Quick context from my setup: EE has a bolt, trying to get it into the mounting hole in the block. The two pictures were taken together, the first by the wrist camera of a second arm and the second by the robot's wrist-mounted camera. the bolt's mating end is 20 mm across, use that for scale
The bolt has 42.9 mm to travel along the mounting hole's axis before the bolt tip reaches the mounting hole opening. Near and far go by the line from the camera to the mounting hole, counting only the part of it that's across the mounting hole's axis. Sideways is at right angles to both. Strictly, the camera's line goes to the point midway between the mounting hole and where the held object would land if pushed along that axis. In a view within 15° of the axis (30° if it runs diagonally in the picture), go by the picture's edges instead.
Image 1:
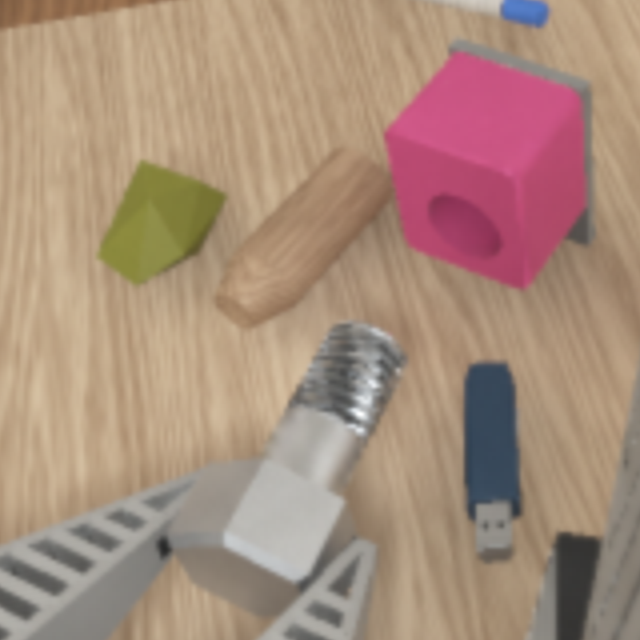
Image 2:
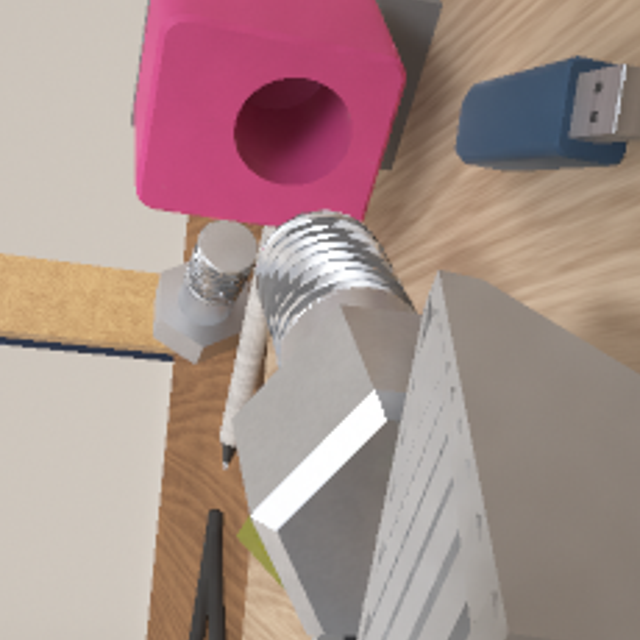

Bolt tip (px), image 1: (369, 346)
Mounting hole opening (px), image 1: (464, 227)
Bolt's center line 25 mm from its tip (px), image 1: (323, 433)
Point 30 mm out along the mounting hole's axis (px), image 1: (399, 310)
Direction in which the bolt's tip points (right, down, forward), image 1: [0.28, -0.76, 0.58]
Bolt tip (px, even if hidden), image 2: (319, 269)
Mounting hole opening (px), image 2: (293, 133)
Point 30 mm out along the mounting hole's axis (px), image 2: (314, 223)
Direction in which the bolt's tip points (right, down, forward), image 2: [-0.25, -0.52, 0.82]
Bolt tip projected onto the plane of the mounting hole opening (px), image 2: (288, 132)
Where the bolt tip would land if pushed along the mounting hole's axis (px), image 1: (464, 225)
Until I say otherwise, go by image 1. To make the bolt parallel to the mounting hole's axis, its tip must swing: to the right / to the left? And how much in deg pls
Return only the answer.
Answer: 8° right
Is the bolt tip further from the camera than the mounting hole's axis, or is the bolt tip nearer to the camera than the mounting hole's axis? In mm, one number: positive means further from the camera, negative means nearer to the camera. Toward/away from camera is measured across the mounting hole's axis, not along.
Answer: -0.8
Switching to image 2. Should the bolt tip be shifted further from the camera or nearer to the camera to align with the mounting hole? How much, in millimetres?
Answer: 0.4 mm further
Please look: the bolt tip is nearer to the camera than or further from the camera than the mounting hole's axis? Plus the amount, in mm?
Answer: 0.4 mm nearer
